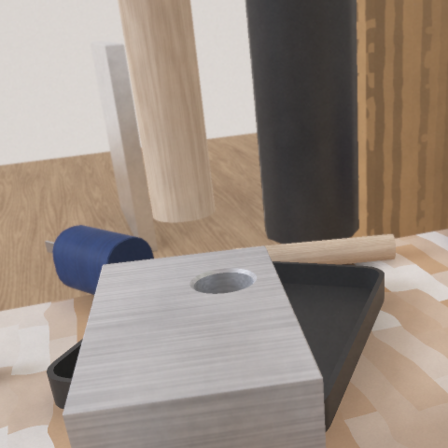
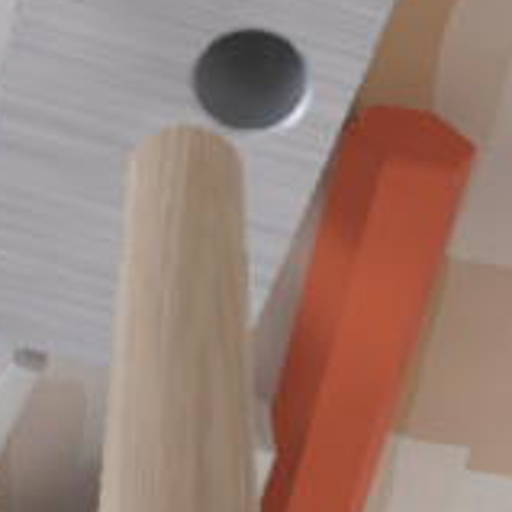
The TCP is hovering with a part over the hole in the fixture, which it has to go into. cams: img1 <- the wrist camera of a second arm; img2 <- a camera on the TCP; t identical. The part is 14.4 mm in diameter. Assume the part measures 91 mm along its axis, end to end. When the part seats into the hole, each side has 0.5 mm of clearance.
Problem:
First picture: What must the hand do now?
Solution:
Shift the part 7 mm right and 5 mm away from the camera. Then push it straight in.
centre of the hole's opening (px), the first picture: (223, 280)
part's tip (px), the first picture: (184, 213)
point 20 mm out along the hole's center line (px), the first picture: (214, 203)
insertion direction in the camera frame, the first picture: [0.07, 0.89, 0.45]
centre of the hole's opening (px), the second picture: (250, 84)
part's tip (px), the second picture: (185, 174)
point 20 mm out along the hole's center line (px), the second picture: (254, 159)
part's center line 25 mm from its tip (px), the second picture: (183, 292)
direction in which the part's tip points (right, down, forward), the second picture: [0.04, -0.52, 0.85]
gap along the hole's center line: 20 mm
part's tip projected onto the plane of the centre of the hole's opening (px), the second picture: (187, 100)
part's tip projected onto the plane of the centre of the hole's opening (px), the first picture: (195, 291)
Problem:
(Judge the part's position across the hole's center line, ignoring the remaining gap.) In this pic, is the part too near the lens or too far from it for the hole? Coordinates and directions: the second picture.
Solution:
Too far
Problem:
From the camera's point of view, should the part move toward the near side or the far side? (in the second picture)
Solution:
Toward the near side.
